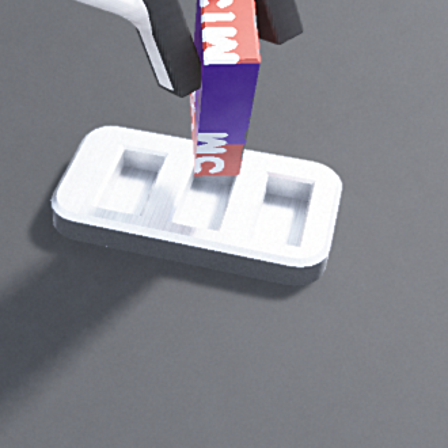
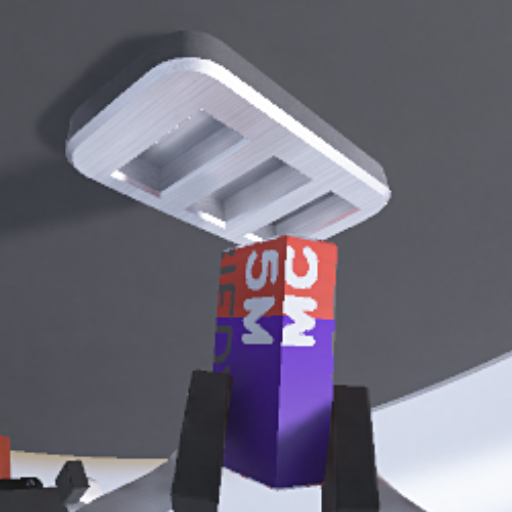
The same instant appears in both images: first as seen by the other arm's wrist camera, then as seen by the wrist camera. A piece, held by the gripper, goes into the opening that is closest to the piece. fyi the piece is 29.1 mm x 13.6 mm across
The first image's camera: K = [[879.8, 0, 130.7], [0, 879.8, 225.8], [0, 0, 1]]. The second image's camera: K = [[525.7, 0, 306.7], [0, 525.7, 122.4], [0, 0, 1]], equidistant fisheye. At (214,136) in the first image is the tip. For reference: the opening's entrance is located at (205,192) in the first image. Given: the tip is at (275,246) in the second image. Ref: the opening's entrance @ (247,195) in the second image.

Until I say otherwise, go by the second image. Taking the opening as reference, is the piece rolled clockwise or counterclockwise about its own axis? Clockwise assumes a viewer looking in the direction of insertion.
Counterclockwise

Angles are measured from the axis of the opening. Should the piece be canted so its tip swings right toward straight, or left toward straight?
Left

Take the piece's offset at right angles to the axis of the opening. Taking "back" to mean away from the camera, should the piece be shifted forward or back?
back

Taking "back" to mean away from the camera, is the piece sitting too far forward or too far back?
too far forward

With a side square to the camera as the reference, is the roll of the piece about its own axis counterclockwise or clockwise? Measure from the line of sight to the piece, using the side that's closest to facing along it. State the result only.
Clockwise

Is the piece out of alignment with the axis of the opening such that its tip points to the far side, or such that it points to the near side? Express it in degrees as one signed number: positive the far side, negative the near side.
-15

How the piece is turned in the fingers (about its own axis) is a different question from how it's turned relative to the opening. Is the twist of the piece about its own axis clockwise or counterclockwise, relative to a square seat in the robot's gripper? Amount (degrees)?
Clockwise, 30 degrees

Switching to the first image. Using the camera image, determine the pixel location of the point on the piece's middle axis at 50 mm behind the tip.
(227,27)

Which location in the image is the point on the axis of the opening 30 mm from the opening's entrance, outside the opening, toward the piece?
(211,115)

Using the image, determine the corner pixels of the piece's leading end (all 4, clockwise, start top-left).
(192,99), (231,98), (237,174), (196,175)

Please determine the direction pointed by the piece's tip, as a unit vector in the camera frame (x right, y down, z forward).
[0.02, 0.46, 0.89]

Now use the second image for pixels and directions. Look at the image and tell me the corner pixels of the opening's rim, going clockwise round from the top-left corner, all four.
(189,209), (273,158), (308,180), (225,225)

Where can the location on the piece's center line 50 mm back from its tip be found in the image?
(265,454)

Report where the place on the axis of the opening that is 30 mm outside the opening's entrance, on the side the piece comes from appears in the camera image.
(261,301)

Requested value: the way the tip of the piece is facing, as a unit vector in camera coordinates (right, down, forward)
[0.04, -0.90, 0.43]

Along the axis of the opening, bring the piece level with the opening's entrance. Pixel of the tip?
(266,185)

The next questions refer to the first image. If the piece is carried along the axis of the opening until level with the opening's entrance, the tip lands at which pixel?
(210,180)

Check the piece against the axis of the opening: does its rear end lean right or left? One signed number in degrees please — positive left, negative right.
-1

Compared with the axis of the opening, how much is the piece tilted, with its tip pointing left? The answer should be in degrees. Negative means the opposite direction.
1
